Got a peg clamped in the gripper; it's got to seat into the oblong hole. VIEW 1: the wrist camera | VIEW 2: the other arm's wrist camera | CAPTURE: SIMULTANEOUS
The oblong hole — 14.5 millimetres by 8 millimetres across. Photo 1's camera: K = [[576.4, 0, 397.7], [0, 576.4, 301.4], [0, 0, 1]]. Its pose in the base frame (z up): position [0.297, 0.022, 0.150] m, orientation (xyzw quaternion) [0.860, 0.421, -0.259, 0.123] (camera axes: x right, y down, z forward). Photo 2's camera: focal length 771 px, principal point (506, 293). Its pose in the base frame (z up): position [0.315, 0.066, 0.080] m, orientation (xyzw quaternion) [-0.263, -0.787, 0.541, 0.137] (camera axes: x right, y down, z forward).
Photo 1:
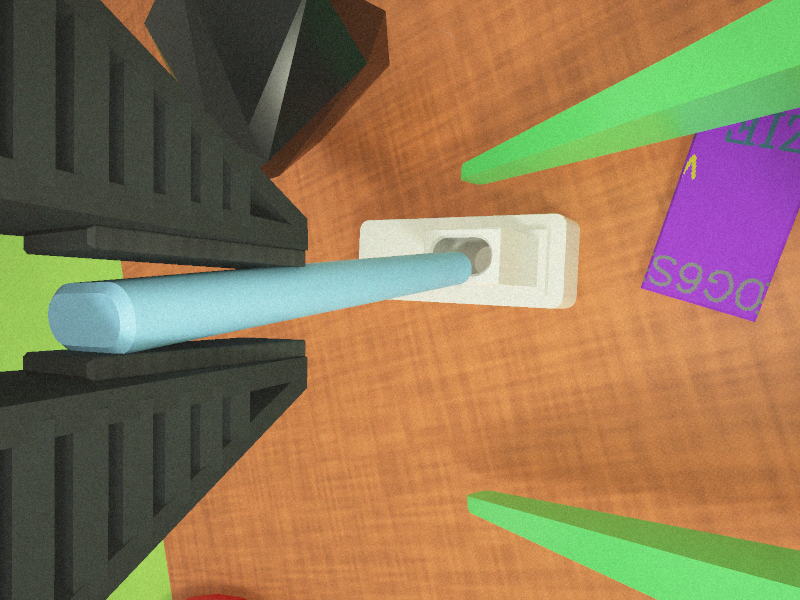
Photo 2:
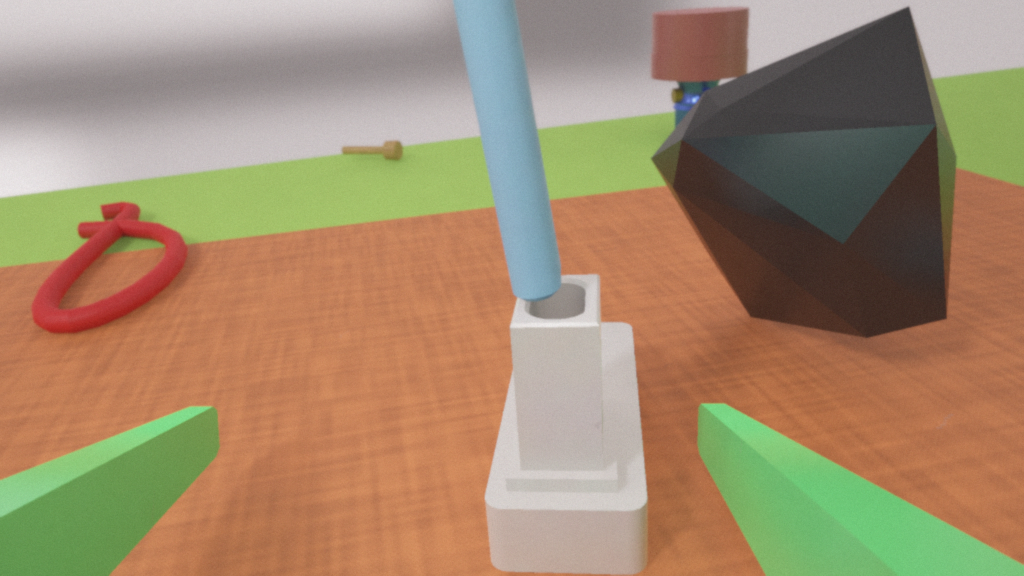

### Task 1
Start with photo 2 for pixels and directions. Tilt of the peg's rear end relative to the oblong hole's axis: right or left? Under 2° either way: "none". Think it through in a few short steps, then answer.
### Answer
Leading end at (538, 283)
30 mm back along its center line: (500, 81)
If it were straight, that would be at (526, 76)
The difference has a component of 26.5 px left
At about 7.49 px/mm, that's 26.5 / 7.49 = 3.5 mm
Its rear end leans asin(3.5 / 30) = 7° that way, so its leading end points right
Answer: Left

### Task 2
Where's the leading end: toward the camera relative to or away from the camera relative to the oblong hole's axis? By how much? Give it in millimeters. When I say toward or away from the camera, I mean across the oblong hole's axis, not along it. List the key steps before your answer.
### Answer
Photo 2: leading end at (538, 283), oblong hole at (557, 297)
Photo 1: leading end at (444, 268), oblong hole at (459, 255)
Let g be the gap along the axis, d the offset away from photo 2's camera, and s the offset to the right in photo 2
s ≈ -2.7 mm
In photo 2 it looks 2.2 mm out along the axis: 0.92 g + 0.38 d + 0.01 s = 2.2
In photo 1 it looks 2.8 mm out along the axis: 0.46 g + 0.86 d + 0.19 s = 2.8
Solving: g = 1.1 mm, d = 3.3 mm
Answer: Away, 3.3 mm

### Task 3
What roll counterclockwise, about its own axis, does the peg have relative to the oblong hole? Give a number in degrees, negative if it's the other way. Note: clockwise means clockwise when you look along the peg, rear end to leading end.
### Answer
3

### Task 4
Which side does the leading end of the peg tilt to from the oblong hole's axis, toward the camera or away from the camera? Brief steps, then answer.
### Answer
Leading end at (538, 283)
30 mm back along its center line: (500, 81)
If it were straight, that would be at (526, 76)
The difference has a component of 1.5 px toward the camera
At about 0.93 px/mm, that's 1.5 / 0.93 = 1.6 mm
Its rear end leans asin(1.6 / 30) = 3° that way, so its leading end points away from the camera
Answer: Away
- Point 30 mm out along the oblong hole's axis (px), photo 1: (380, 242)
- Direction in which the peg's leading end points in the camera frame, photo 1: [0.50, -0.11, 0.86]
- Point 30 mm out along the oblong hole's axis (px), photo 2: (547, 85)
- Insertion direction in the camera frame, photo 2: [0.07, 0.92, 0.38]
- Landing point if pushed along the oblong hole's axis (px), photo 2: (538, 289)
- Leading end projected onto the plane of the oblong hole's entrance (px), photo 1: (446, 268)

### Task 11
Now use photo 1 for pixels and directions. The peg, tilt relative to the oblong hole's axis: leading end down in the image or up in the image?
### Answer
Up

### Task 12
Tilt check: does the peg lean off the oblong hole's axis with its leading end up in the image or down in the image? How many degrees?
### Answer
Up, 6°
